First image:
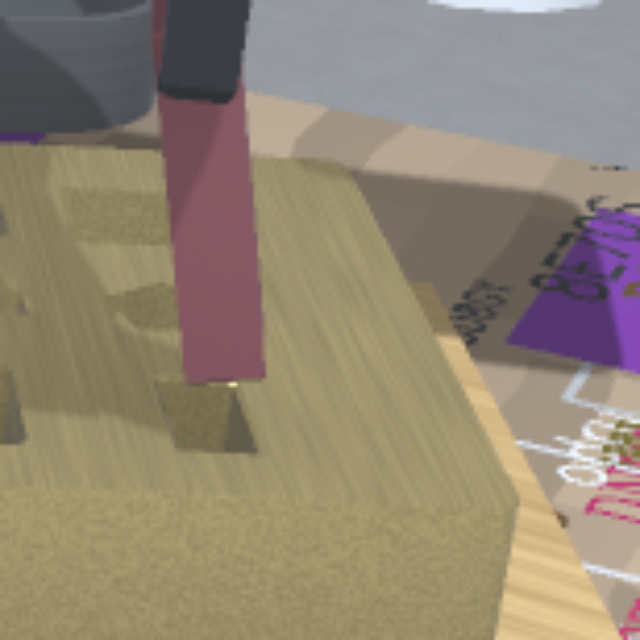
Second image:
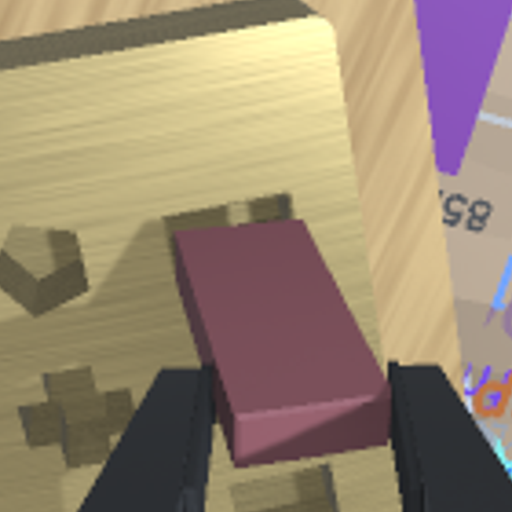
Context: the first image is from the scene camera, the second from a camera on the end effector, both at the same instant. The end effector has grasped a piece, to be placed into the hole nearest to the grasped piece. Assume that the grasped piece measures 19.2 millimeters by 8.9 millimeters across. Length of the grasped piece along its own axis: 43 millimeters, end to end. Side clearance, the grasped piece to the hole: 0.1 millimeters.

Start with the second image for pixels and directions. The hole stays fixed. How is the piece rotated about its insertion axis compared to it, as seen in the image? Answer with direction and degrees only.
clockwise 8 degrees
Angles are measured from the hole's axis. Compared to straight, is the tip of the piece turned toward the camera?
Yes
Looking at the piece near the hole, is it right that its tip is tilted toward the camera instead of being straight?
Yes
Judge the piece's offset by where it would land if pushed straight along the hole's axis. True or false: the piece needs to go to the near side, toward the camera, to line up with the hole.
False
